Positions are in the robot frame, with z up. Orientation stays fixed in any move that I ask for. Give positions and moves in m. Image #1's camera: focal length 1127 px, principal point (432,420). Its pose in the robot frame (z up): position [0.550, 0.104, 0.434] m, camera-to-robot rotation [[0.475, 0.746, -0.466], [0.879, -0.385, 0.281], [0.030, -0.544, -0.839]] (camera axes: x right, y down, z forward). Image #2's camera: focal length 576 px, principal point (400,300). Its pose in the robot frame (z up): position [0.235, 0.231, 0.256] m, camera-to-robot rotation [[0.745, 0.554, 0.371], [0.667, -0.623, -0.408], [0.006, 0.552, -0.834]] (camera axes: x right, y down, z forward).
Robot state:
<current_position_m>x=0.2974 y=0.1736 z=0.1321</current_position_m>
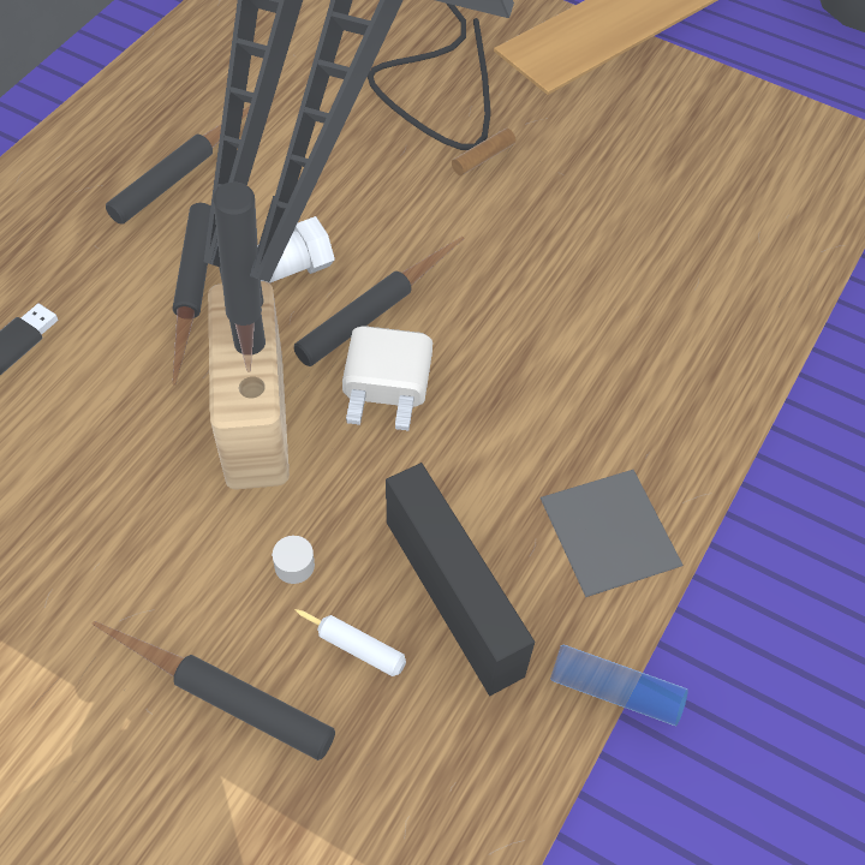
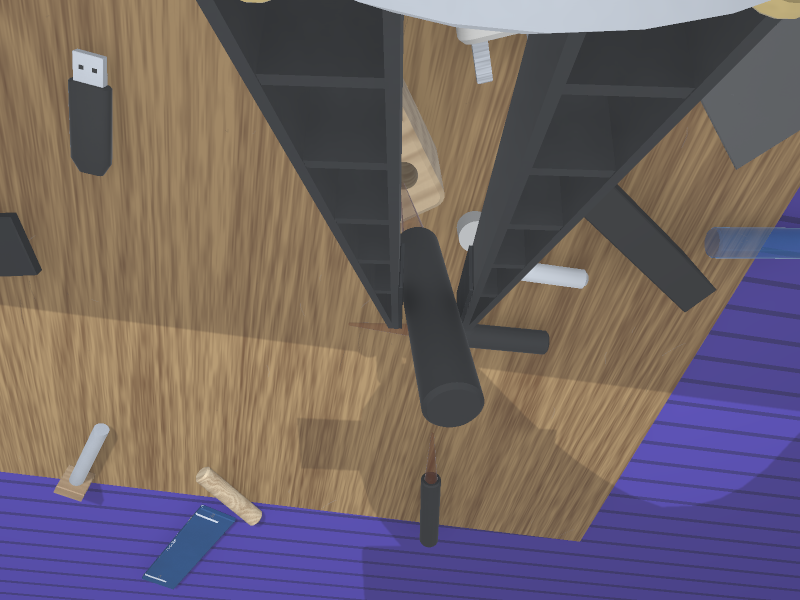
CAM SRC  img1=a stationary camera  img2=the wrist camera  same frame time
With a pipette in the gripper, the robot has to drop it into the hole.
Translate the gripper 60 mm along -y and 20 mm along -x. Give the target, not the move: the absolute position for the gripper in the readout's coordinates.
x=0.2774 y=0.1136 z=0.1321
